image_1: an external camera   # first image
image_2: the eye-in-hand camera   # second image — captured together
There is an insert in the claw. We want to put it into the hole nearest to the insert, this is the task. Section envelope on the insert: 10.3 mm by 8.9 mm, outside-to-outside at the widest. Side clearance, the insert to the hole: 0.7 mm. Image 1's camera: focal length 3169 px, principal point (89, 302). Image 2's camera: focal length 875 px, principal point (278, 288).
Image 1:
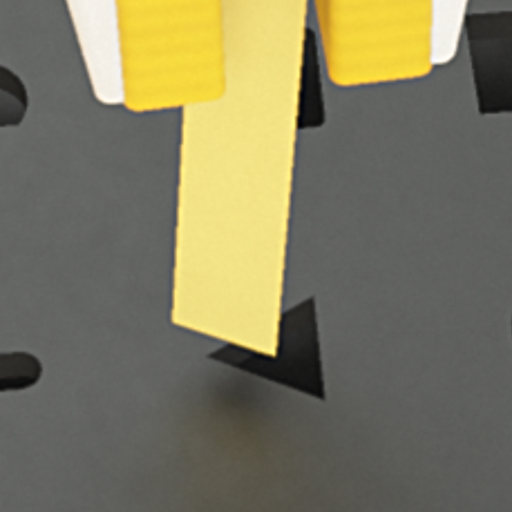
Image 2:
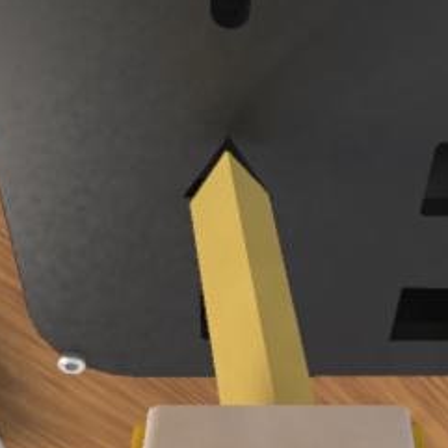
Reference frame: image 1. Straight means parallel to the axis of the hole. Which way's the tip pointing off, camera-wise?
Toward the camera.
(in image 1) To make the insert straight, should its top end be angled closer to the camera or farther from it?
It should be angled closer to the camera.
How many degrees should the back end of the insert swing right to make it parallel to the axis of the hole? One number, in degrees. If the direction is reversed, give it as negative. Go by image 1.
-5
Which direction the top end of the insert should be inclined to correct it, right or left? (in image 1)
It should be inclined to the left.
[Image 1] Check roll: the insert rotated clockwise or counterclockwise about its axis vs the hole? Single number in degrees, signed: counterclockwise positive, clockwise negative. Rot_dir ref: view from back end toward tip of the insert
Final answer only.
3
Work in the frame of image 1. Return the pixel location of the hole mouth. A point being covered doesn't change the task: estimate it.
(281, 350)
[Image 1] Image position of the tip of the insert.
(235, 318)
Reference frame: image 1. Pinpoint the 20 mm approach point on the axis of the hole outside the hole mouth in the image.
(277, 220)
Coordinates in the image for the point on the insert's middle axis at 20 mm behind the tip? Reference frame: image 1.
(247, 161)
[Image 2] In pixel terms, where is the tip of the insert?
(228, 183)
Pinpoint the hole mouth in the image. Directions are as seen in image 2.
(227, 178)
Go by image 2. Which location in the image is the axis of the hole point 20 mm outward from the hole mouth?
(228, 289)
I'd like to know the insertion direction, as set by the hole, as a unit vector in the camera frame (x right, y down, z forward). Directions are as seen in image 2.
[-0.05, -0.75, 0.66]
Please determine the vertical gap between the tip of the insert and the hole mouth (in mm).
5.7 mm
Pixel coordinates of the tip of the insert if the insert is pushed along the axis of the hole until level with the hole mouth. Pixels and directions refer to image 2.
(228, 154)
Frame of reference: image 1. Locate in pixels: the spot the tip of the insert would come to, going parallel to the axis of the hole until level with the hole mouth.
(237, 353)
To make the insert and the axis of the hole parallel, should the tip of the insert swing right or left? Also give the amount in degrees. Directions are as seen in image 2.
right, 7 degrees
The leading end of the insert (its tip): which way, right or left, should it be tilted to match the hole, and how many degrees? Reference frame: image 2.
Right, 7°
